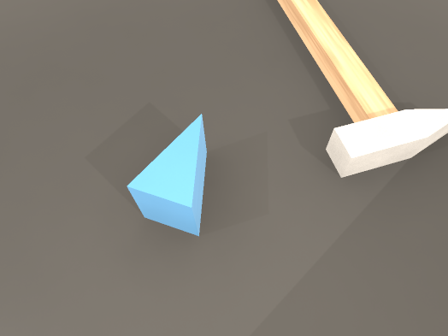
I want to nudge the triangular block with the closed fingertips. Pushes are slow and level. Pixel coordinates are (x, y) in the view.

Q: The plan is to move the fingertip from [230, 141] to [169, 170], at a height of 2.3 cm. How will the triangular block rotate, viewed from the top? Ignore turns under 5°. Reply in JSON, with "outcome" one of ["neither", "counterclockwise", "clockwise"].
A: {"outcome": "counterclockwise"}
